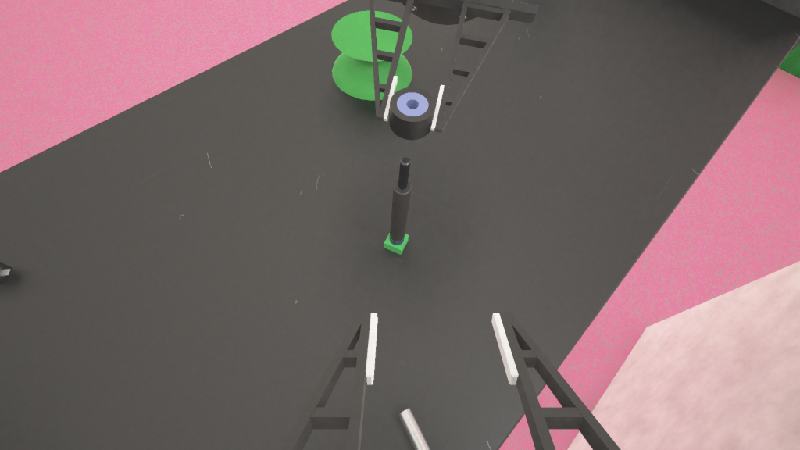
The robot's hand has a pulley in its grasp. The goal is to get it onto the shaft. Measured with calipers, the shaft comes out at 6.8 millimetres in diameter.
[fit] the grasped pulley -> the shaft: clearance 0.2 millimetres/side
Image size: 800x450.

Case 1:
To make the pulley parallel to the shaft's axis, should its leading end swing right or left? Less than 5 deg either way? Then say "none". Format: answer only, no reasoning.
none

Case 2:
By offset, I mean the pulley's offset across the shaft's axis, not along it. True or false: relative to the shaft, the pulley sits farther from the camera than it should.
True

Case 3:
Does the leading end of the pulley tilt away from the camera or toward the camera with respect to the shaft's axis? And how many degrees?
away, 3 deg
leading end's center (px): [410, 123]
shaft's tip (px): [405, 160]
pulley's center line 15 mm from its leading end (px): [412, 106]
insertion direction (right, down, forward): [-0.06, 0.49, 0.87]
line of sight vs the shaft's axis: 39 deg
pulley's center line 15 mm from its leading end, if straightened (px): [412, 105]
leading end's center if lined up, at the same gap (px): [408, 131]
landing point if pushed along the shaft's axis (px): [407, 153]
